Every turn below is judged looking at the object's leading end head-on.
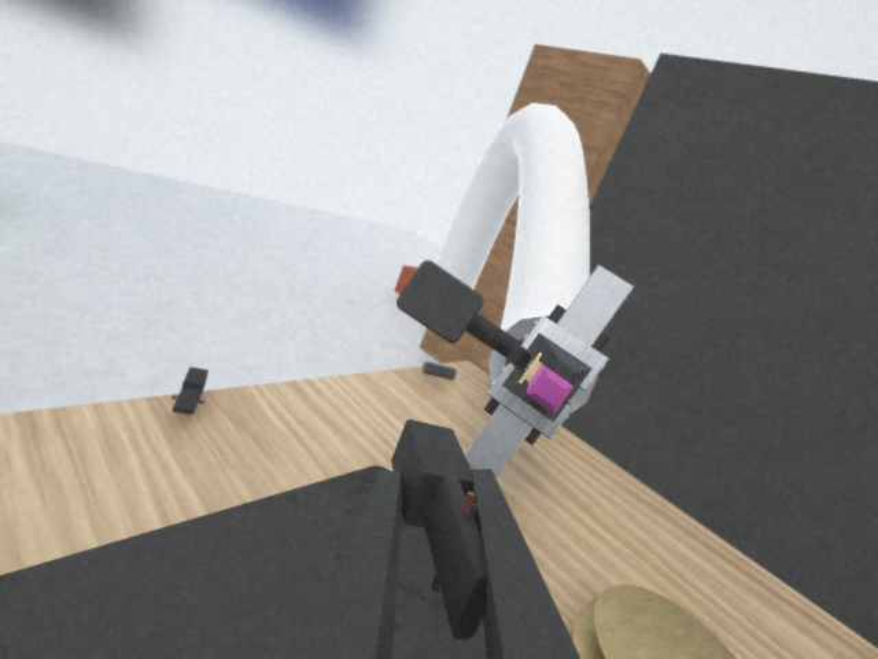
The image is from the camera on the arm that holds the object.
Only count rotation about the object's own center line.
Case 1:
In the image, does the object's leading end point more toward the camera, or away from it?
away
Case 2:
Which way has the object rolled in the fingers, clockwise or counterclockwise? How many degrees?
counterclockwise, 22 degrees
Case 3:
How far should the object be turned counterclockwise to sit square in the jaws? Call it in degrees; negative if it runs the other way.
-22
